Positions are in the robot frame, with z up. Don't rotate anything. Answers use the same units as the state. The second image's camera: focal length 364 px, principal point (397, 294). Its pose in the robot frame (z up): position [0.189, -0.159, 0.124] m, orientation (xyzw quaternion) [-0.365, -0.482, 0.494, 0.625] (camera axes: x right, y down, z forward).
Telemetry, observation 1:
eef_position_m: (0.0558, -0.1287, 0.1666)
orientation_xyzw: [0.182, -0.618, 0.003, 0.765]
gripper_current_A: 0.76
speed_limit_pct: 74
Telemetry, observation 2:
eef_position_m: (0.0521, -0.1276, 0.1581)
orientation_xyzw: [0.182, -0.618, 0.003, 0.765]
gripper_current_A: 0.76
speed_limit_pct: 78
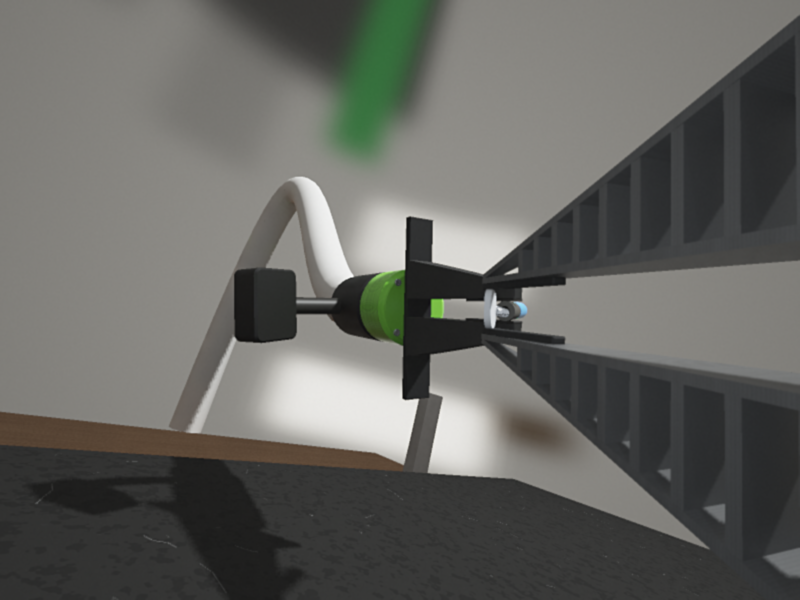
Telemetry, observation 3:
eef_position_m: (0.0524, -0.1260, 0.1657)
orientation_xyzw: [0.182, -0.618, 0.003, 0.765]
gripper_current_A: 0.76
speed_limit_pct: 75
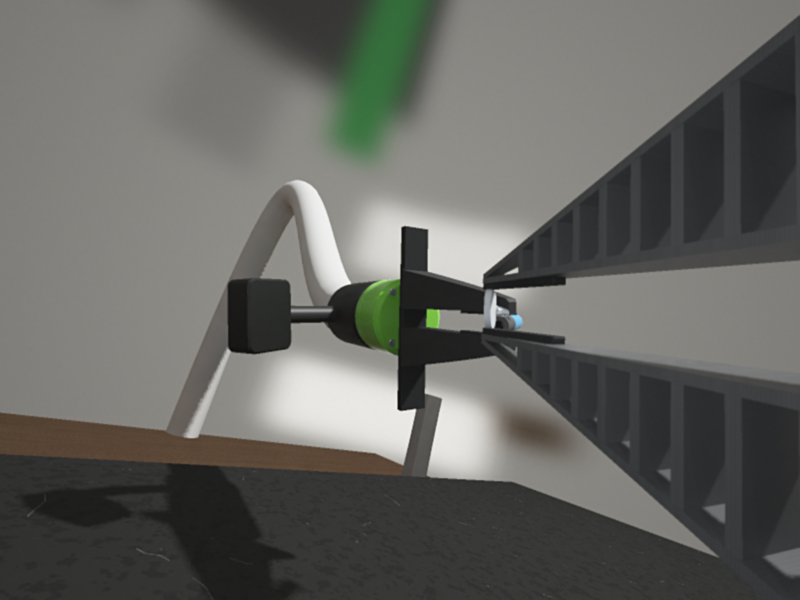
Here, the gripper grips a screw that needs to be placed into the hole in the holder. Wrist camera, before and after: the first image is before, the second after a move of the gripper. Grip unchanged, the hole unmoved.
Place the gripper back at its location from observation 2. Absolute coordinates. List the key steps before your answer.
Now at (0.0524, -0.1260, 0.1657)
Move by (-0.0003, -0.0016, -0.0076)
x: 0.0524 - 0.0003 = 0.0521
y: -0.1260 - 0.0016 = -0.1276
z: 0.1657 - 0.0076 = 0.1581
Answer: (0.0521, -0.1276, 0.1581)
